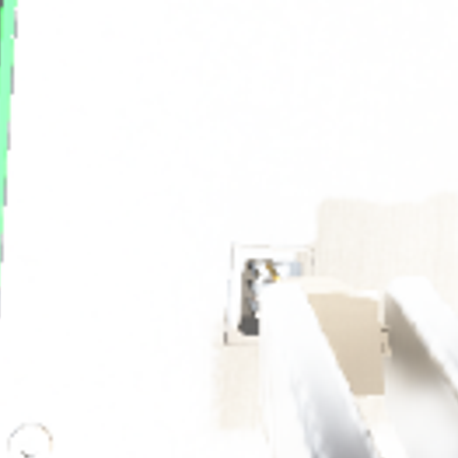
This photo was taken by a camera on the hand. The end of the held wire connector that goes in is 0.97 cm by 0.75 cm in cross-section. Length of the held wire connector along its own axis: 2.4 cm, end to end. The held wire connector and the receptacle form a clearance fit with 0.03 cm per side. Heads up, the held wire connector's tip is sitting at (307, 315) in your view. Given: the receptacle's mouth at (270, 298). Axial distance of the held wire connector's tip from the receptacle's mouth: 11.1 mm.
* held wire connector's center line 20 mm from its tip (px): (337, 338)
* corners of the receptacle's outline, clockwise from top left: (242, 258), (303, 261), (297, 337), (237, 335)
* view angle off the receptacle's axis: 18°
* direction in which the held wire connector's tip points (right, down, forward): [-0.03, 0.11, 0.99]
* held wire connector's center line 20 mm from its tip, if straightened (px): (343, 364)
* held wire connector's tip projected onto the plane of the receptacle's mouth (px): (290, 293)

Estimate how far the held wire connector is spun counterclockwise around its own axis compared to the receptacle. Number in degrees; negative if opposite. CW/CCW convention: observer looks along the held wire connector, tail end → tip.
6

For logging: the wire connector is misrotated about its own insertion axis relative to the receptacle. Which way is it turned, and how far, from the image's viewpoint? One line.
counterclockwise 6 degrees

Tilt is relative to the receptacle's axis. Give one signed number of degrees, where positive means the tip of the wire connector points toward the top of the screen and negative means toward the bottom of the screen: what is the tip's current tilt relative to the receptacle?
-8

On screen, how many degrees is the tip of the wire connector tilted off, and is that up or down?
8°, down

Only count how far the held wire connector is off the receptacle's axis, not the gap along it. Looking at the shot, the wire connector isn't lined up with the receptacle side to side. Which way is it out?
Right

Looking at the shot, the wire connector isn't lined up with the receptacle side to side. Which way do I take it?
Left

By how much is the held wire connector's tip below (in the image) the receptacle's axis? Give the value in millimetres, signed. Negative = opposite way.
-0.6
